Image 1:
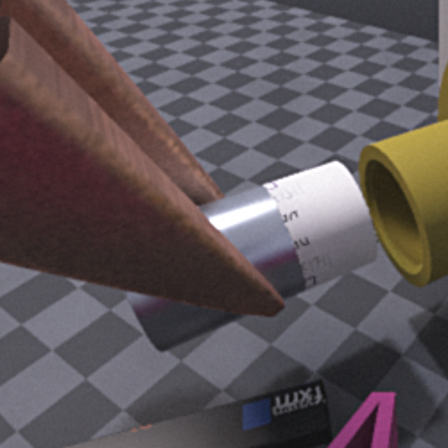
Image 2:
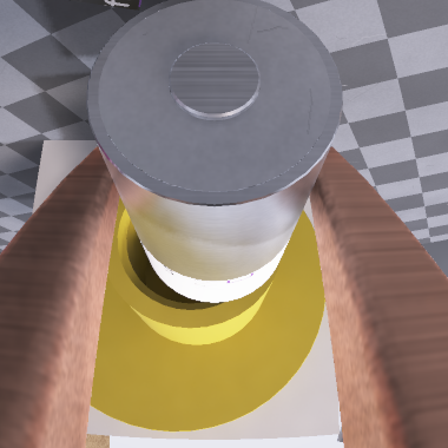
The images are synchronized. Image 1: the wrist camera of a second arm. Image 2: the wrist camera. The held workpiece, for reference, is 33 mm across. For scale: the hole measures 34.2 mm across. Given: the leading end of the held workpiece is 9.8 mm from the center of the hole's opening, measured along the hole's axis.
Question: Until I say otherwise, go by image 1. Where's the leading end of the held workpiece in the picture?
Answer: [354, 212]
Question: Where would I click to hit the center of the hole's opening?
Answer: [391, 217]
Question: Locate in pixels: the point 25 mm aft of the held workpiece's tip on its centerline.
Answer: [274, 242]
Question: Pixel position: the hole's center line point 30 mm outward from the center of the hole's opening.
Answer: [299, 254]
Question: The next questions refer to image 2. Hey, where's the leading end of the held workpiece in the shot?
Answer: [214, 233]
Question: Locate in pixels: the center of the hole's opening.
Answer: [191, 236]
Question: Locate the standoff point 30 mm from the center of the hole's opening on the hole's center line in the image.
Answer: [184, 190]
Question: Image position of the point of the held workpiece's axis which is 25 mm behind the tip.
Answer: [214, 193]
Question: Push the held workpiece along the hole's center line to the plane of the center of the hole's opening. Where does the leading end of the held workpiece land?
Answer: [214, 245]
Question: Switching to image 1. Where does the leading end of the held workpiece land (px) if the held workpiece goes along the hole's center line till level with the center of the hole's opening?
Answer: [382, 201]
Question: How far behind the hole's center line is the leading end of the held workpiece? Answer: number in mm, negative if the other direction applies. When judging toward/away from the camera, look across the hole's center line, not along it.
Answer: 3
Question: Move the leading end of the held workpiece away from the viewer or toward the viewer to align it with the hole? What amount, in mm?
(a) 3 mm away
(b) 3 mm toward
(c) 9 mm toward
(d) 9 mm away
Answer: b
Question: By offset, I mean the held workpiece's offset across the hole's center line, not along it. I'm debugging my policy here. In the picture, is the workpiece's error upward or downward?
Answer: Upward
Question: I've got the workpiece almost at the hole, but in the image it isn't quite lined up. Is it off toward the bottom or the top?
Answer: top
